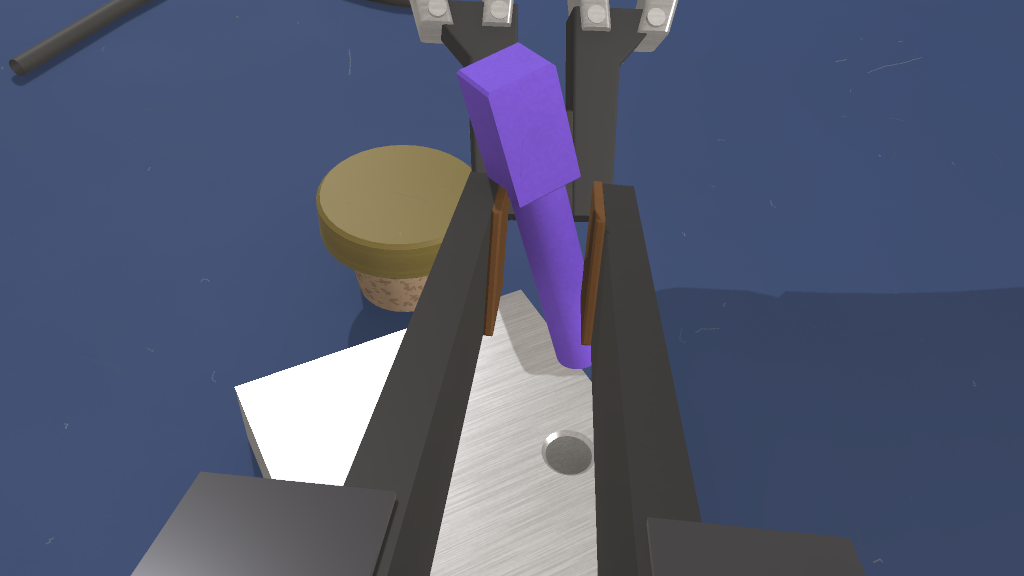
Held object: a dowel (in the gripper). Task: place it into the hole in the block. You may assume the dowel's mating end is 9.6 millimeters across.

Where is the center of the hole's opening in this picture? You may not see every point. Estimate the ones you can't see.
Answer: [569, 452]

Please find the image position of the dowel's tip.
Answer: [581, 355]

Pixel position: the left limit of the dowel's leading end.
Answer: [563, 355]

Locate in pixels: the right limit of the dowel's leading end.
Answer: [599, 354]

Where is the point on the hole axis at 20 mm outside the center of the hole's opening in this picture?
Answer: [578, 392]

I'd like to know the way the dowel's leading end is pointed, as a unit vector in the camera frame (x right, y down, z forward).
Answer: [0.23, 0.74, 0.63]

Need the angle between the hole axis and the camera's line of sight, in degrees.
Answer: 36

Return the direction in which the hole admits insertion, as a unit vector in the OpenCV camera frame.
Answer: [-0.05, 0.72, 0.69]

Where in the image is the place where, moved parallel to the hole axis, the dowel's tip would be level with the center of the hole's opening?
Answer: [569, 436]

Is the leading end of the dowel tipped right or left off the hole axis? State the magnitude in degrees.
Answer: 16° right

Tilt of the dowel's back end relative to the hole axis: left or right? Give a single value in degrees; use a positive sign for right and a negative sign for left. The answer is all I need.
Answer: -16

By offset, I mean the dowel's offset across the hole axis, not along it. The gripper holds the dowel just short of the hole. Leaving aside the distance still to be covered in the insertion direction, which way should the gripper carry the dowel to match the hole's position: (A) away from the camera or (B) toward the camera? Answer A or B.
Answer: B
